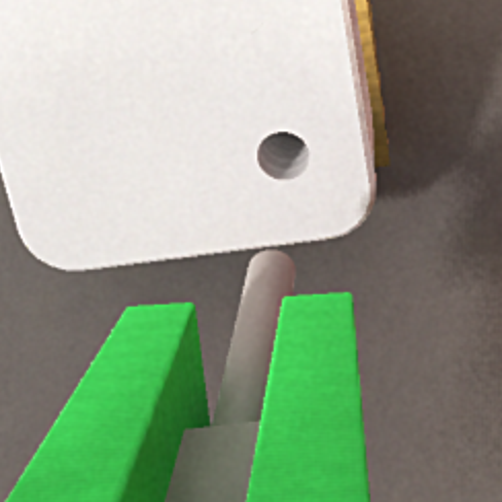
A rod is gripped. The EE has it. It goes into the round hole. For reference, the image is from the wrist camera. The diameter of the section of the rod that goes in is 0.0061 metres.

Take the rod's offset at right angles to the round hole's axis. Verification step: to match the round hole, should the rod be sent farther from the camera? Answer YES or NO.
NO
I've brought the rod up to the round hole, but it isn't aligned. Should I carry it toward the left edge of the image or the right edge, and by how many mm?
The left edge, 1.5 mm
